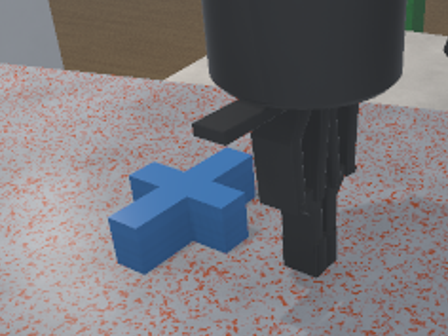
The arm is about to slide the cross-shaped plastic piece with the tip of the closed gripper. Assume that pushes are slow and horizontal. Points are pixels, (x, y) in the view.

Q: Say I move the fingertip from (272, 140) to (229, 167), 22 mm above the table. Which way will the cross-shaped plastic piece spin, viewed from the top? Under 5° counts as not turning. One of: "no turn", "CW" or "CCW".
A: no turn
